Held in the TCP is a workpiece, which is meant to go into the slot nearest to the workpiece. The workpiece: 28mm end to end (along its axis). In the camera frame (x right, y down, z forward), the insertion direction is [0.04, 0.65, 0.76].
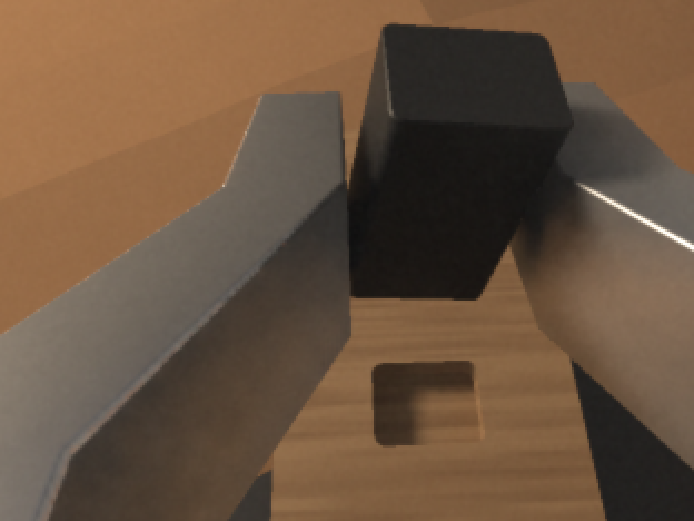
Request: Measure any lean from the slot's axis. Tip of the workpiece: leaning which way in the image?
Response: Left
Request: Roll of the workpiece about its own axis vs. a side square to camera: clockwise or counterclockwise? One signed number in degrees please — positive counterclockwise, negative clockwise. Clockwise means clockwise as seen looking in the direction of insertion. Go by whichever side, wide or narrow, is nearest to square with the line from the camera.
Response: 22
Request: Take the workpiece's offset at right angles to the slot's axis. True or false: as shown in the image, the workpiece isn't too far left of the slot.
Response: False
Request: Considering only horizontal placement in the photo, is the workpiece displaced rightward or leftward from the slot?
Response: It's displaced leftward.
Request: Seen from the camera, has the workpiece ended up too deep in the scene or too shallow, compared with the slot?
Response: Too deep
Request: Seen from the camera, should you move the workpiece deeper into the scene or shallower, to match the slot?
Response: Shallower
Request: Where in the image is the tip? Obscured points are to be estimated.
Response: (409, 253)
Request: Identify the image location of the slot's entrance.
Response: (426, 401)
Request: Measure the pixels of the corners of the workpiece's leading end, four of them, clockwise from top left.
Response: (341, 208), (468, 213), (483, 301), (345, 298)
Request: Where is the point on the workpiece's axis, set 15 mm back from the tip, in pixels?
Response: (440, 169)
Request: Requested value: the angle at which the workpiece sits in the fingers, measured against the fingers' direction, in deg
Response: 70
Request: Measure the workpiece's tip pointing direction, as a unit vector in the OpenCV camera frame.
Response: [-0.13, 0.65, 0.75]
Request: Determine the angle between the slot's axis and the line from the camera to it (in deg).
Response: 20
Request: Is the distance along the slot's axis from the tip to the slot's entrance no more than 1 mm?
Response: No
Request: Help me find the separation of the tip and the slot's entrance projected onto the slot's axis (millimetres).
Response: 35.8
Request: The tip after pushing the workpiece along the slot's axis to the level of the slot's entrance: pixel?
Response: (403, 382)
